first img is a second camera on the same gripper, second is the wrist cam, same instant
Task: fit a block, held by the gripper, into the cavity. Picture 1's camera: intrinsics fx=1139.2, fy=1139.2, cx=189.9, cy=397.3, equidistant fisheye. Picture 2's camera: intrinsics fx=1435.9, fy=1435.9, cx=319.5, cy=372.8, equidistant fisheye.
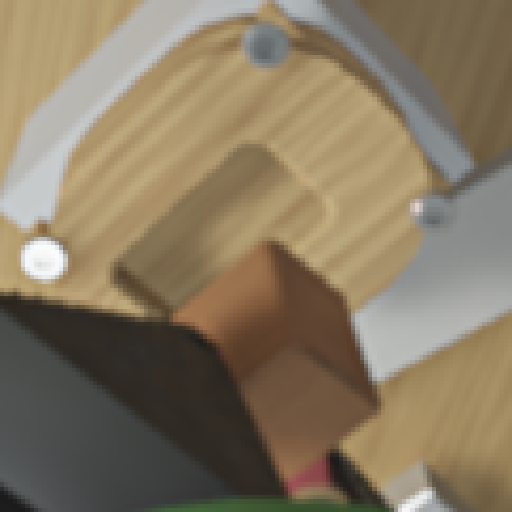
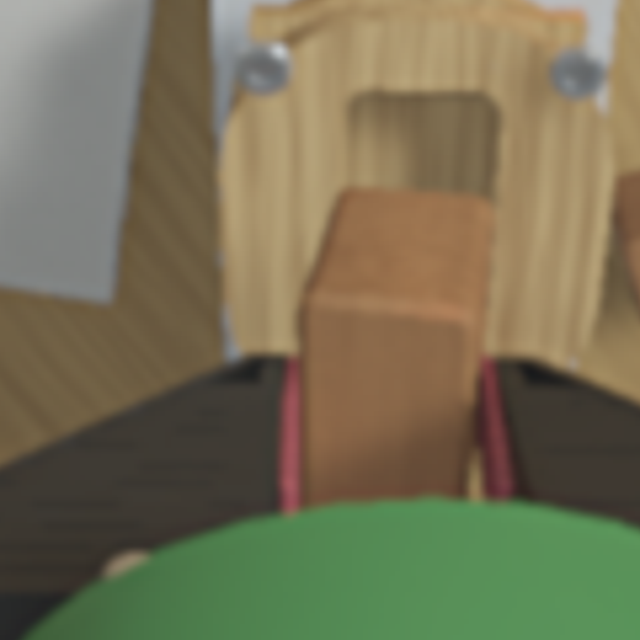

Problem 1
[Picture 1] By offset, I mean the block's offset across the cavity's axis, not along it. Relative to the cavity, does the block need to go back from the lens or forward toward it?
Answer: Forward toward the lens, 2 mm.
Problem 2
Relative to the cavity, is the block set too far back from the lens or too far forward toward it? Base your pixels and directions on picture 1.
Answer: Too far back from the lens, 2 mm.
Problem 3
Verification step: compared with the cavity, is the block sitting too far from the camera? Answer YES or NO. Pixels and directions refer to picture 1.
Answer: YES
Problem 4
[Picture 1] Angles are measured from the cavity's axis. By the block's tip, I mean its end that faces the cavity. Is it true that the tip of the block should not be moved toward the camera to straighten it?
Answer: Yes
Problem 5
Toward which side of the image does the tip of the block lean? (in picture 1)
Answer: Left
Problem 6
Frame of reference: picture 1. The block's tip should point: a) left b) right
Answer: b
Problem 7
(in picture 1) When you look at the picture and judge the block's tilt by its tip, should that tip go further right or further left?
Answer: The tip should go further right.
